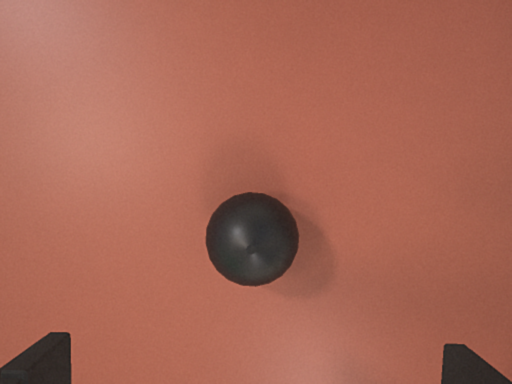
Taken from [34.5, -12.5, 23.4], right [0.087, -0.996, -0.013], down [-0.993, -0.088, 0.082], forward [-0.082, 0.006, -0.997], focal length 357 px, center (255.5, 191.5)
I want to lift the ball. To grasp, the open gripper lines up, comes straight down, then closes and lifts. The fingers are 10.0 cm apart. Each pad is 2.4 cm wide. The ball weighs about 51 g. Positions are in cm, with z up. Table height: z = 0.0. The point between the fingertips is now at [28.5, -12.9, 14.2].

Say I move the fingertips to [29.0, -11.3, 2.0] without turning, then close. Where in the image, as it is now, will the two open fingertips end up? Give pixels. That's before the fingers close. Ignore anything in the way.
[152, 249] and [315, 254]

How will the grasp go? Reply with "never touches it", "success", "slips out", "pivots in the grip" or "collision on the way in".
success

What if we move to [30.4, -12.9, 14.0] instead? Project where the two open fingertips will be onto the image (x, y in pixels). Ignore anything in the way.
[79, 308] and [444, 318]

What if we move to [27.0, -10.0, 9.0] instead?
[67, 332] and [304, 339]

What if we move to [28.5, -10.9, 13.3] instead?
[23, 354] and [358, 364]
